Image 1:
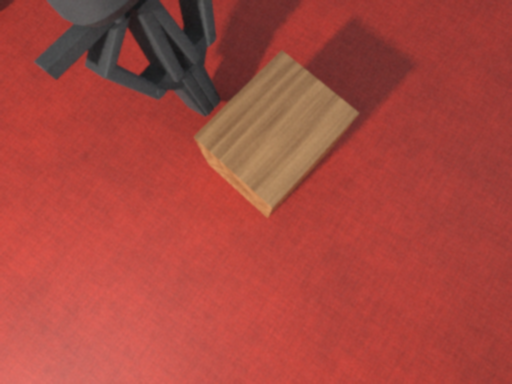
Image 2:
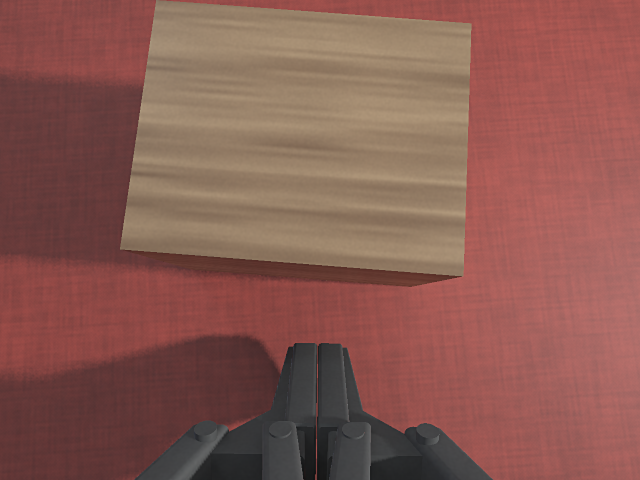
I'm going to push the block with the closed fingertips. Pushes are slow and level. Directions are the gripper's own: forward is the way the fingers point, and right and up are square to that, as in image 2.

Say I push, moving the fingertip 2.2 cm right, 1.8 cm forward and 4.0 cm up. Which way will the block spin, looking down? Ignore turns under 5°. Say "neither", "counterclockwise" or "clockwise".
counterclockwise

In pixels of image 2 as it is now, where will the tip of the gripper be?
(391, 230)

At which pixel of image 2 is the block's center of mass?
(306, 168)

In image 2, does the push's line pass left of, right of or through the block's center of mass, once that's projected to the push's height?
Right of it

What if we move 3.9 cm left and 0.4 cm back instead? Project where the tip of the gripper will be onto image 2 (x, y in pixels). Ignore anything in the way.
(182, 385)
